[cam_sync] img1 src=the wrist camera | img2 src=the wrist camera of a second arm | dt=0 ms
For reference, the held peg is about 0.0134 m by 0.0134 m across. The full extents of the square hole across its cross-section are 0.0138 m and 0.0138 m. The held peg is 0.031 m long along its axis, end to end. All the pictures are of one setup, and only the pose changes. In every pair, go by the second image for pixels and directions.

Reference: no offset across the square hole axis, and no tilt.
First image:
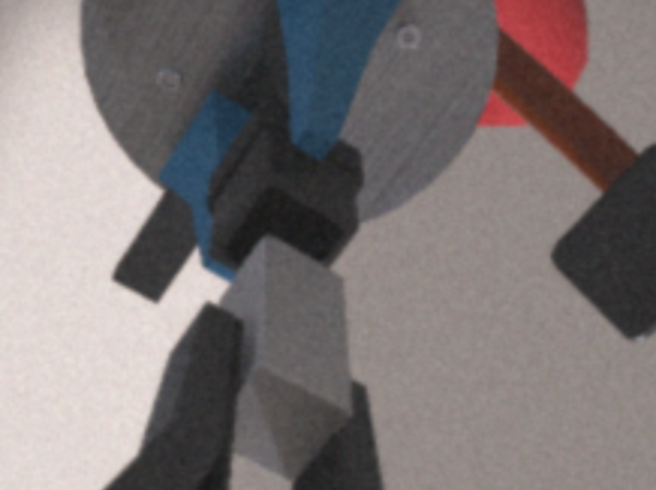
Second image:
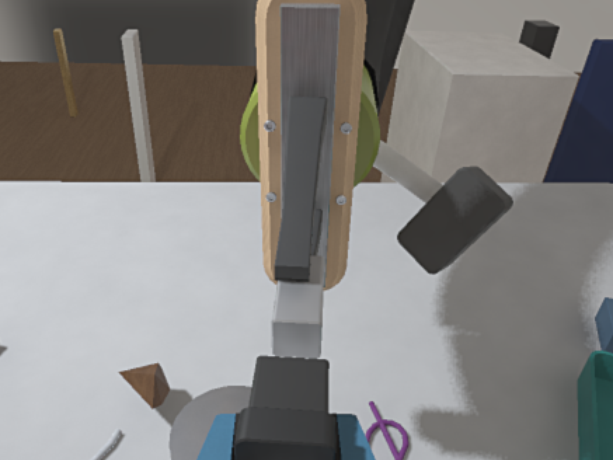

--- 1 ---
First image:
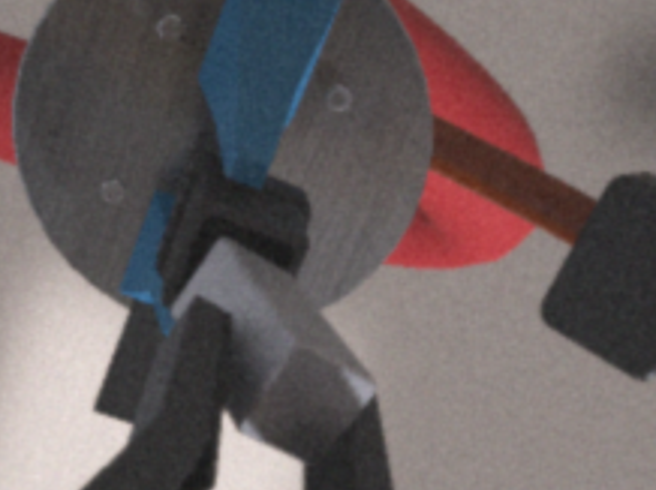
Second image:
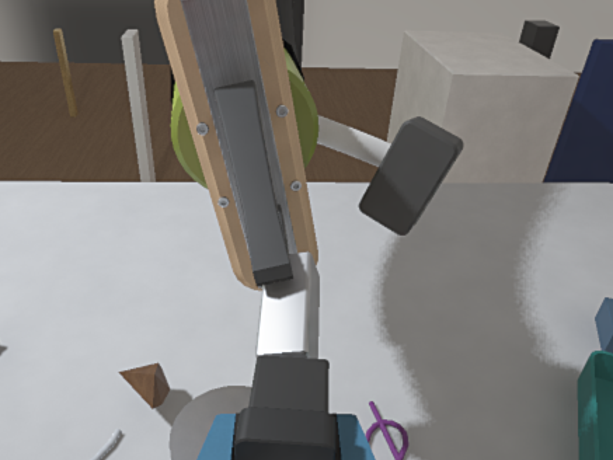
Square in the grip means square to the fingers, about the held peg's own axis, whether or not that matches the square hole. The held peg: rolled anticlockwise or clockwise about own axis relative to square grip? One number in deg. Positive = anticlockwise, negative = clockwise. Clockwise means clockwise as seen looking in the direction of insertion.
-4
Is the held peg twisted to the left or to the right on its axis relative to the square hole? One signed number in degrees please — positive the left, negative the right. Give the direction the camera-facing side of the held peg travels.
14
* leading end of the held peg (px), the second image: (287, 366)
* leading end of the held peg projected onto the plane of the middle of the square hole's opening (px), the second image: (285, 380)

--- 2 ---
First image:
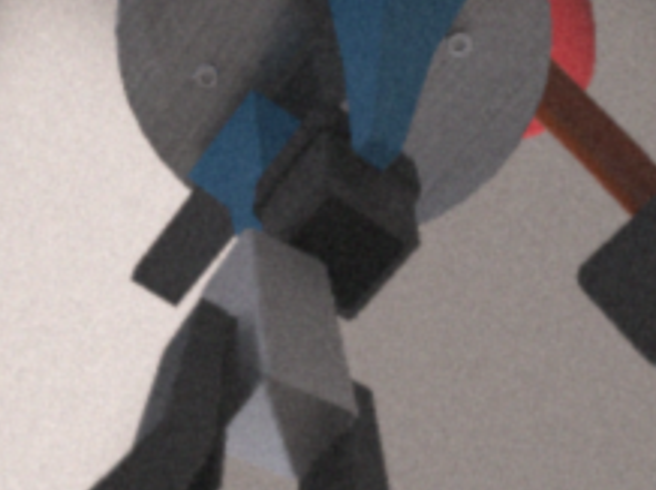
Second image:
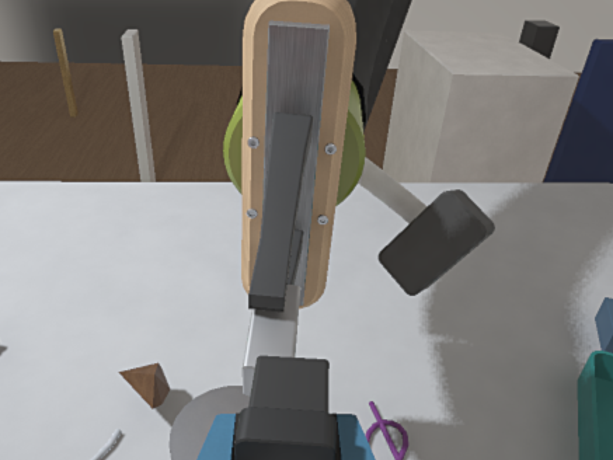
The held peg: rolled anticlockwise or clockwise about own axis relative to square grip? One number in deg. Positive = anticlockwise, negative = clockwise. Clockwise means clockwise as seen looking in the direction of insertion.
0
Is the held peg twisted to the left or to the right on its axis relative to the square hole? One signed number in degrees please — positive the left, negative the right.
-3
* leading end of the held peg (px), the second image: (267, 384)
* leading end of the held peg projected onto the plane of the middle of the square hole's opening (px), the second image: (264, 402)

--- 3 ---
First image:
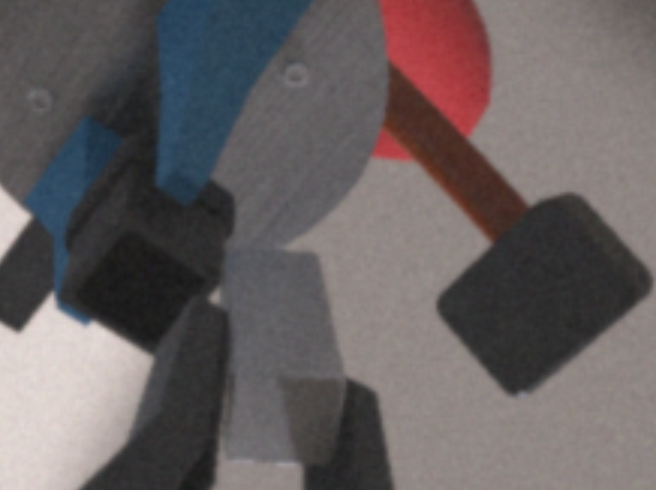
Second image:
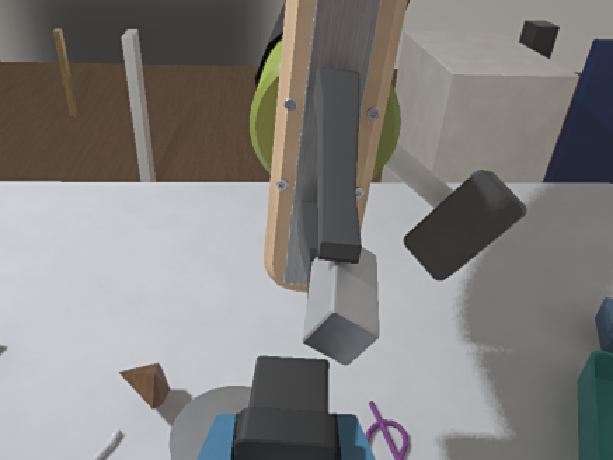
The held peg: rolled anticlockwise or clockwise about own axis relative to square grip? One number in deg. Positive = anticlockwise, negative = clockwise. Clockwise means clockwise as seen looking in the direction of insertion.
27
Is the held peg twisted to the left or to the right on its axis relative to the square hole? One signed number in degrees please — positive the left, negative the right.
-32
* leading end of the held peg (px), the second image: (340, 340)
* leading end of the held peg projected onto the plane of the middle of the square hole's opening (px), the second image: (340, 341)

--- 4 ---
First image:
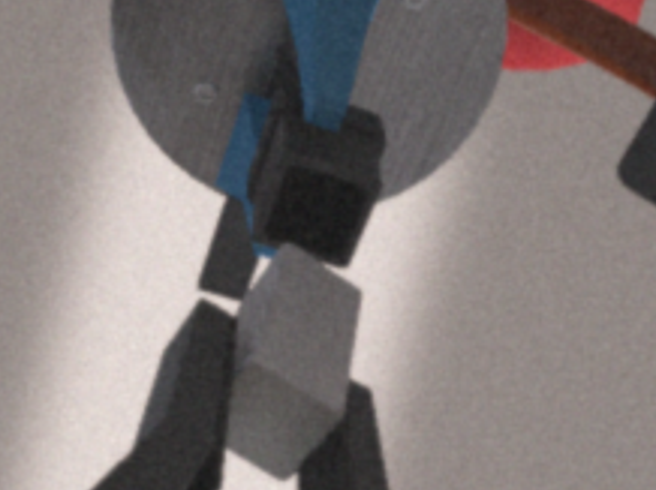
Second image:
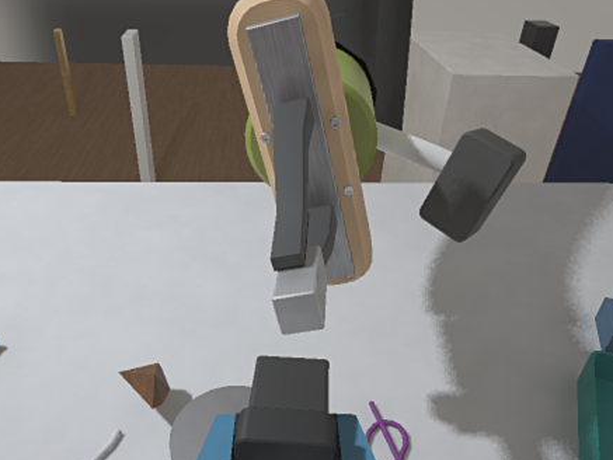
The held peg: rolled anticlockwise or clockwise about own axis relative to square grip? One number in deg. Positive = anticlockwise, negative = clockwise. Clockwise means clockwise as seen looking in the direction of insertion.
0
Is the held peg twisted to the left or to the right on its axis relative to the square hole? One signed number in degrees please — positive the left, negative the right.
14
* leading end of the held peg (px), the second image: (298, 314)
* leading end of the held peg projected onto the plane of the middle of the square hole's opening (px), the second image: (291, 388)
